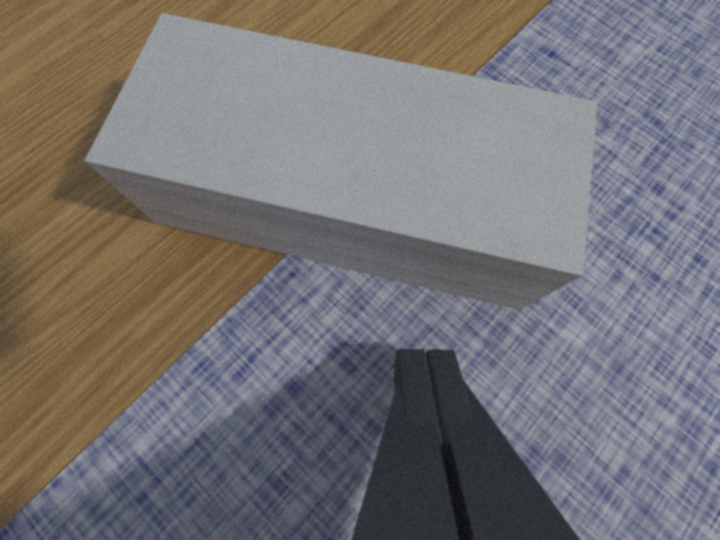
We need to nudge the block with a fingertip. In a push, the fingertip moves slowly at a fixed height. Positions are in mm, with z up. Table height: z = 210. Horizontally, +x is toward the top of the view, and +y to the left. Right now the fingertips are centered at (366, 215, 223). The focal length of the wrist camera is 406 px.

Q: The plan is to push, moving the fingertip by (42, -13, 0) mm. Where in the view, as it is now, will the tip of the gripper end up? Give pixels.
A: (459, 229)

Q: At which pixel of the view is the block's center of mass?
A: (350, 169)

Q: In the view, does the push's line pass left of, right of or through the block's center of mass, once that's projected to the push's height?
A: Right of it

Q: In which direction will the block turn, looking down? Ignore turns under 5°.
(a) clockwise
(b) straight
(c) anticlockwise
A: c

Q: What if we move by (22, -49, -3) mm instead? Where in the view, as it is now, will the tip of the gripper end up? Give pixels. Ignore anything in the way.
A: (575, 291)

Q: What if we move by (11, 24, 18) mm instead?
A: (337, 312)

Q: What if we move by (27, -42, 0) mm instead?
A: (557, 275)
